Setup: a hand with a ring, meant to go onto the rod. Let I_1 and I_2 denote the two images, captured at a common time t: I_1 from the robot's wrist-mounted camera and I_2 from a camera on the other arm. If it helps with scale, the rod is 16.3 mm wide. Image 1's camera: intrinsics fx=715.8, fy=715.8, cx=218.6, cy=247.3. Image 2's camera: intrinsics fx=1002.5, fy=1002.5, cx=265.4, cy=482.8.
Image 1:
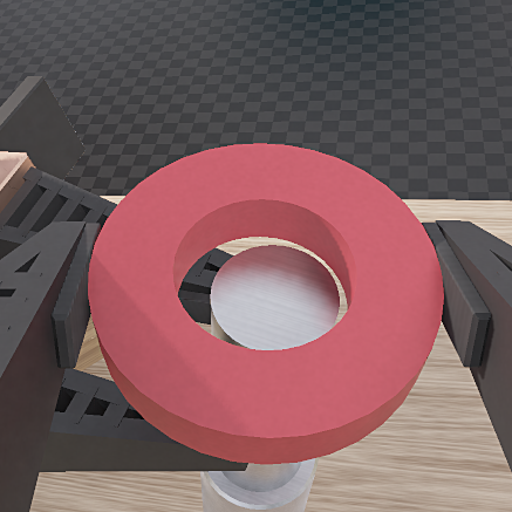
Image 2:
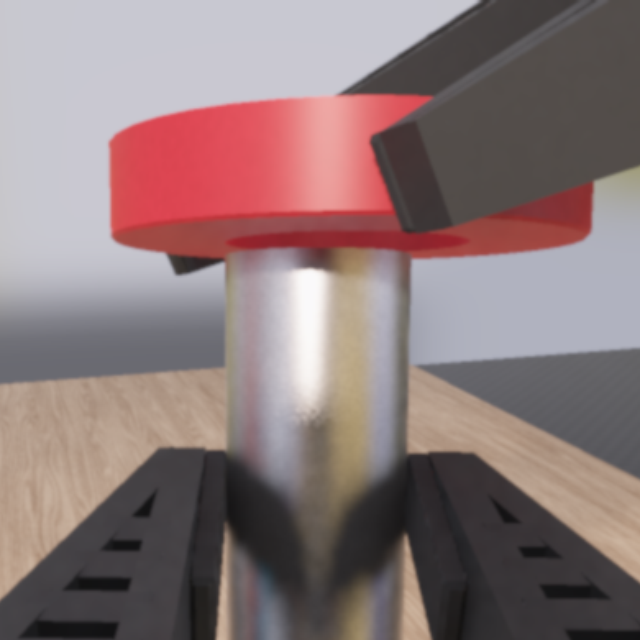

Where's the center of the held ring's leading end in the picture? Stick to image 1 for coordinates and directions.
[261, 304]

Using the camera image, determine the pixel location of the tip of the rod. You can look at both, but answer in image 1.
[274, 296]

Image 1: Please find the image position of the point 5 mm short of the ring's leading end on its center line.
[263, 281]

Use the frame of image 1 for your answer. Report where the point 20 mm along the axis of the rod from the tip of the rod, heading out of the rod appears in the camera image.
[286, 191]

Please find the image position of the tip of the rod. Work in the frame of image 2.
[317, 255]

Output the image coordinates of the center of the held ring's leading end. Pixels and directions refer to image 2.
[346, 243]

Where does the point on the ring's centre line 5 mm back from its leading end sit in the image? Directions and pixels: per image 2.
[347, 183]

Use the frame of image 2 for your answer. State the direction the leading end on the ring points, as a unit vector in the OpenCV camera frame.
[0.00, 0.99, 0.14]

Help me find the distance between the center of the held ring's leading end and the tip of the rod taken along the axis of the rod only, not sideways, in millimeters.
1.0 mm

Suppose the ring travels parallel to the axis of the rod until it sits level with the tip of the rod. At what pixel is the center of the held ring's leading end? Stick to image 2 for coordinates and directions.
[346, 255]

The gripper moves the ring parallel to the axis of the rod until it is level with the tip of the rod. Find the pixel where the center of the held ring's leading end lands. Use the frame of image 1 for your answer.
[261, 308]

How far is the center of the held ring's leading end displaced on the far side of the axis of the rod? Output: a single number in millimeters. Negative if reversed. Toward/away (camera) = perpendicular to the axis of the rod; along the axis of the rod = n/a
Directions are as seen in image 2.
-0.7

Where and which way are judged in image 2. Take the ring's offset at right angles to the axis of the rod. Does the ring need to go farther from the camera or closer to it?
Farther from the camera, by 0.7 mm.

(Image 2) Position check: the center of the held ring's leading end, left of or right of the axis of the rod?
Right

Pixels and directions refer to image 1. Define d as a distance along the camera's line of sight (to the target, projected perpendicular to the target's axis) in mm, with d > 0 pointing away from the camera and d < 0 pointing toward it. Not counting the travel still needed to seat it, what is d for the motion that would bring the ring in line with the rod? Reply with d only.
2.0

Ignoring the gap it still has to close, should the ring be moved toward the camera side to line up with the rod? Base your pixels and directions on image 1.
No
